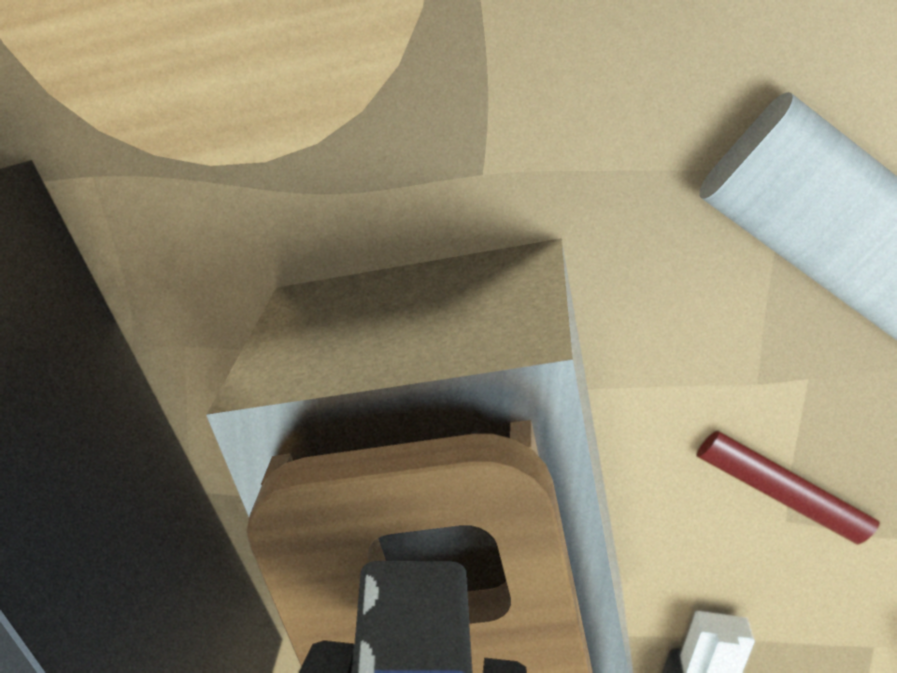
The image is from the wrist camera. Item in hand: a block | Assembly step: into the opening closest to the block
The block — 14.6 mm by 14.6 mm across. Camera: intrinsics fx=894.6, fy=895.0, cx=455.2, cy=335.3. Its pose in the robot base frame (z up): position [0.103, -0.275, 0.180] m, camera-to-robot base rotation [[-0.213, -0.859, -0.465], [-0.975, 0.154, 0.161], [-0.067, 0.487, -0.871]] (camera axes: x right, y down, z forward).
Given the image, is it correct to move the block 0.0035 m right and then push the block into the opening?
No. Swing the block's back end 5.6° left and 2.2° to the far side, pivoting on its tip. Turn it 14.6° counterclockwise, as seen from its back end. Then make that move, and push it straight in.

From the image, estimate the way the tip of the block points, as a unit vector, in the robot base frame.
[-0.01, 0.11, -0.99]

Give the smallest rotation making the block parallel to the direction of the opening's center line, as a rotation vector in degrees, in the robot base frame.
[-6, 0, 0]

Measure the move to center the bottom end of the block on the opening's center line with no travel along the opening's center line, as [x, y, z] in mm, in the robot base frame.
[0.0, -3.7, 0.0]

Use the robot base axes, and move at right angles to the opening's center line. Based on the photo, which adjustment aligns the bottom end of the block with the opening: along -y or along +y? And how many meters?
-y, 0.0037 m

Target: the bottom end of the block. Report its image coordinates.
(412, 600)

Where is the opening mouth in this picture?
(440, 579)

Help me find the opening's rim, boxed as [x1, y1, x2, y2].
[360, 521, 516, 631]

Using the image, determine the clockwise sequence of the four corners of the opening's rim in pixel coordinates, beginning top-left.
(360, 537), (491, 521), (516, 619), (393, 631)

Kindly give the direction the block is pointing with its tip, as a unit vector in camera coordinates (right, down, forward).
[-0.04, -0.46, 0.89]

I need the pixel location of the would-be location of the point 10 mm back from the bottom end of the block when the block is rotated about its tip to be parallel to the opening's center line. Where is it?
(404, 657)

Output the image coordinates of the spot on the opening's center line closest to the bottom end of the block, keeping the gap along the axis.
(438, 597)

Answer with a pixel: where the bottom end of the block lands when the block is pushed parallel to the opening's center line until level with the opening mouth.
(415, 582)
